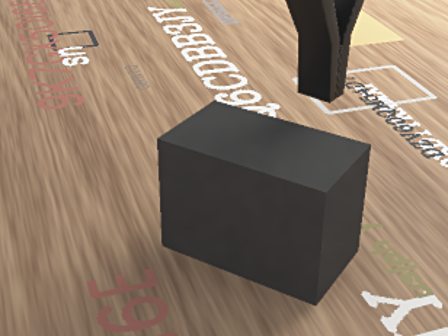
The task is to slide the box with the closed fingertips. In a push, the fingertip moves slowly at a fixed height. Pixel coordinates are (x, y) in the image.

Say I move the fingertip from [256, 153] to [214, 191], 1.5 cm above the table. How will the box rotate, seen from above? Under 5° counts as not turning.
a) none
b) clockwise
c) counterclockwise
c
